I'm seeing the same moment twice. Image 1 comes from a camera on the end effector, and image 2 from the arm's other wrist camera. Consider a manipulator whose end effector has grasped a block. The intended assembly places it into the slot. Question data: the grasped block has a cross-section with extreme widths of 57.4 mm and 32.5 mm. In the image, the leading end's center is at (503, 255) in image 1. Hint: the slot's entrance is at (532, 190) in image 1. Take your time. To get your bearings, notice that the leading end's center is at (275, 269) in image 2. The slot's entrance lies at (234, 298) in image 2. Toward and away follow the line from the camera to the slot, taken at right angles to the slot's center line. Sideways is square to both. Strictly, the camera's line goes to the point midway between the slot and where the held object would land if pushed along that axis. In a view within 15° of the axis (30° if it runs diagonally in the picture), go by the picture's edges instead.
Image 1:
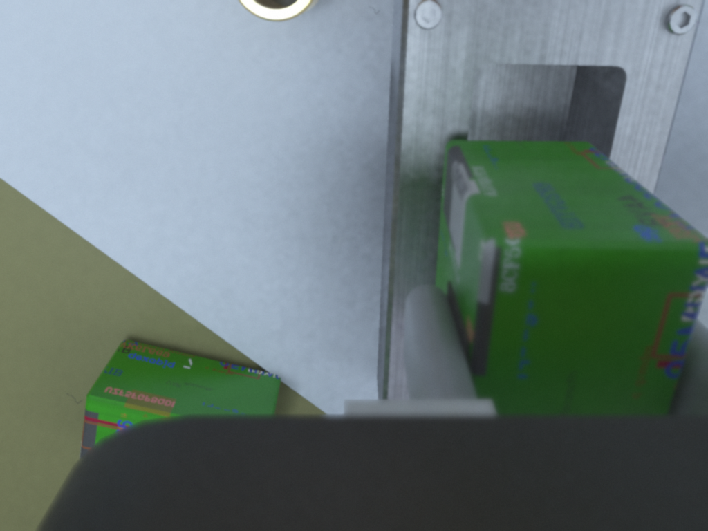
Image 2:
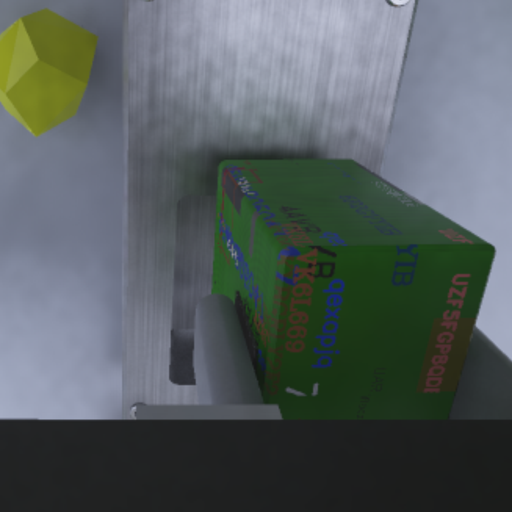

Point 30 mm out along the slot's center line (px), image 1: (573, 237)
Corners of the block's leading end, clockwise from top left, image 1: (449, 142), (587, 144), (549, 350), (433, 347)
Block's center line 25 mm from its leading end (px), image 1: (526, 307)
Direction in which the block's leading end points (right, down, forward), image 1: [0.04, -0.45, 0.89]
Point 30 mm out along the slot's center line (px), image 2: (253, 359)
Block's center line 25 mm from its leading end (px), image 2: (304, 317)
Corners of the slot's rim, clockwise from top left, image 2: (177, 194), (313, 197), (283, 386), (168, 384)
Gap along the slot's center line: 10 mm
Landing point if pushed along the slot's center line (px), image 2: (267, 255)
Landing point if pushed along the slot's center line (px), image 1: (495, 240)
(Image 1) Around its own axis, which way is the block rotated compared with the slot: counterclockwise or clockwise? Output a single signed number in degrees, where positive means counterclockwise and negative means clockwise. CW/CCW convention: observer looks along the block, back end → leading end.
1
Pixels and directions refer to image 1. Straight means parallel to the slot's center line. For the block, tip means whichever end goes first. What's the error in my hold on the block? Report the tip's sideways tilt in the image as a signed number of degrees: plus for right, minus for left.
2°
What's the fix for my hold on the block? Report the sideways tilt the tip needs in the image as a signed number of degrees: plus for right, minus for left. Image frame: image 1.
-2°
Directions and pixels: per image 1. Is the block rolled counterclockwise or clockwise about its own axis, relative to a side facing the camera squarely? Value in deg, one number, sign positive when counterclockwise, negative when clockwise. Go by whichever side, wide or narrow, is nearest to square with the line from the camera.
-27
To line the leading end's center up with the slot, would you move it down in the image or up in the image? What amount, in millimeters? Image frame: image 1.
13 mm up
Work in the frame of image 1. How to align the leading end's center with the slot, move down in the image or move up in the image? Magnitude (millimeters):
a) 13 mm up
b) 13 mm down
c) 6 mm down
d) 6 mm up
a
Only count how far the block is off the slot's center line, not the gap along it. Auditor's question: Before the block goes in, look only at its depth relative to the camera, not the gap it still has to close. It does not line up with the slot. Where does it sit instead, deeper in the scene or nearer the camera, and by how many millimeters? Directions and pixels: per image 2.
Nearer the camera, 9 mm
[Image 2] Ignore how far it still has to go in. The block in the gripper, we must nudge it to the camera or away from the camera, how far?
Away from the camera, 9 mm.
